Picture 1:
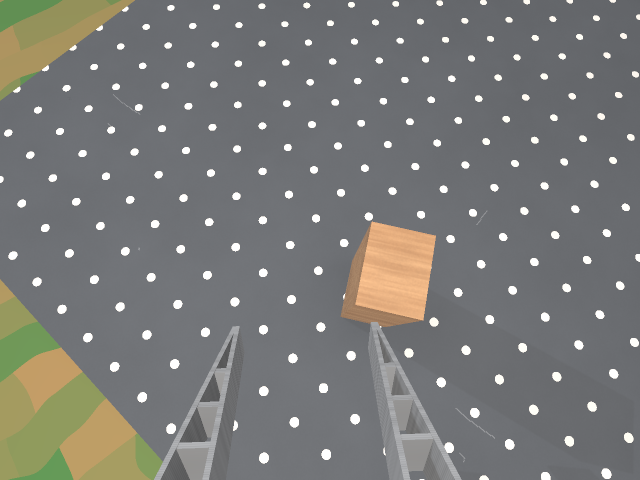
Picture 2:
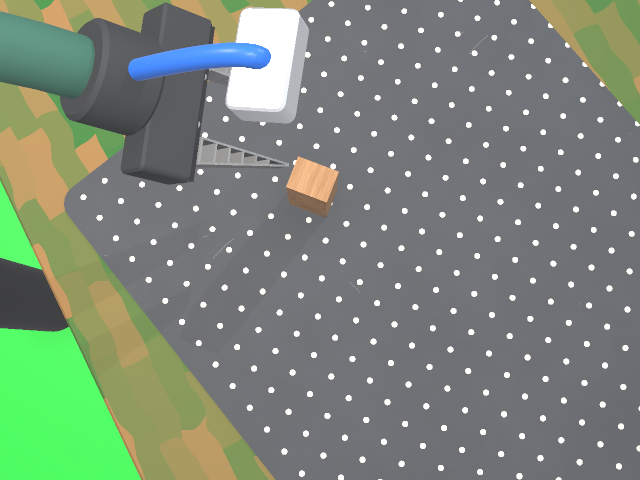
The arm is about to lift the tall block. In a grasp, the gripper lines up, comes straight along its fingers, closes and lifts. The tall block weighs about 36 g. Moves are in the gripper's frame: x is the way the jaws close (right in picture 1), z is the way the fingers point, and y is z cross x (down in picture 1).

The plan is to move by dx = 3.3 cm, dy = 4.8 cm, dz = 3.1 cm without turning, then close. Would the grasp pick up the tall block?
No.
